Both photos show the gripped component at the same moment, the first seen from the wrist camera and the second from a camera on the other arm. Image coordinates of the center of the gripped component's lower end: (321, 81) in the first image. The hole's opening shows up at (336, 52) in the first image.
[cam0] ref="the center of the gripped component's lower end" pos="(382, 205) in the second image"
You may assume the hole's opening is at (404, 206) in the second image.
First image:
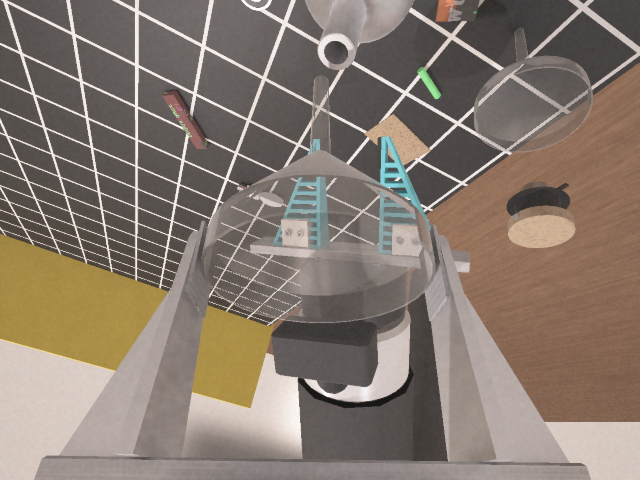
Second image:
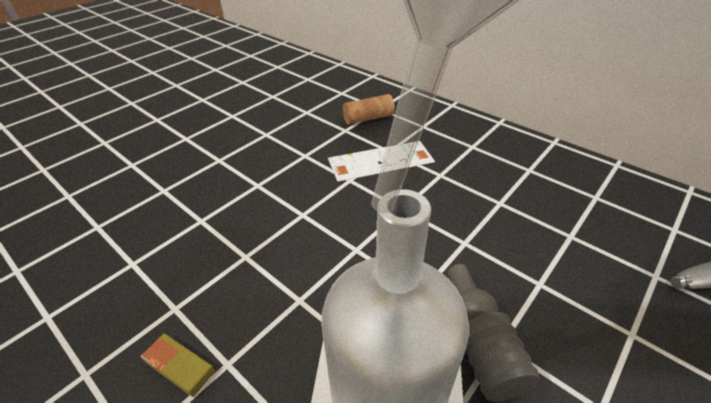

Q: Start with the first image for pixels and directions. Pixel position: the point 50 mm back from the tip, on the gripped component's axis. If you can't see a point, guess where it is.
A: (319, 170)
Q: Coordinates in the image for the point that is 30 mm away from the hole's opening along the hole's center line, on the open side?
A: (320, 100)
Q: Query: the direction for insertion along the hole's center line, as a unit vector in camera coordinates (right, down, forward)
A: [0.21, -0.83, 0.51]
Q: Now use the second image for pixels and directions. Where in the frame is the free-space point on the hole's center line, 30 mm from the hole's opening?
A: (412, 114)
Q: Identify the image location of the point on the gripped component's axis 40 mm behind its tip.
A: (428, 62)
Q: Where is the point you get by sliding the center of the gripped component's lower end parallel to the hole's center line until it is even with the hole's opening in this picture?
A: (381, 224)
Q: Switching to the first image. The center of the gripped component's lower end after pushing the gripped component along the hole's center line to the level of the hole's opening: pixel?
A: (324, 71)
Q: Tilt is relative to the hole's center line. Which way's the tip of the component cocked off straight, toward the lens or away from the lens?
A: Away
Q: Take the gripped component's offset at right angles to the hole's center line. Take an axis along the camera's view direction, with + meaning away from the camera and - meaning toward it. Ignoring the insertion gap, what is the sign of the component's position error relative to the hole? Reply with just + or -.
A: +
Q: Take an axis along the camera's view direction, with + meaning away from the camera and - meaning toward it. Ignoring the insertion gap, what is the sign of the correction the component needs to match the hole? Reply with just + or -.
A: -
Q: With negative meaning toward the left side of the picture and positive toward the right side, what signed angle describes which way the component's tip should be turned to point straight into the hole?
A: +10°
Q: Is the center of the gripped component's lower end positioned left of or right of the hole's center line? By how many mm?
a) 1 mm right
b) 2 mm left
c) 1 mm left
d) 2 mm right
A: b
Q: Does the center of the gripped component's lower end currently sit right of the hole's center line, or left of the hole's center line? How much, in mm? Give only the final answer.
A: left, 2 mm
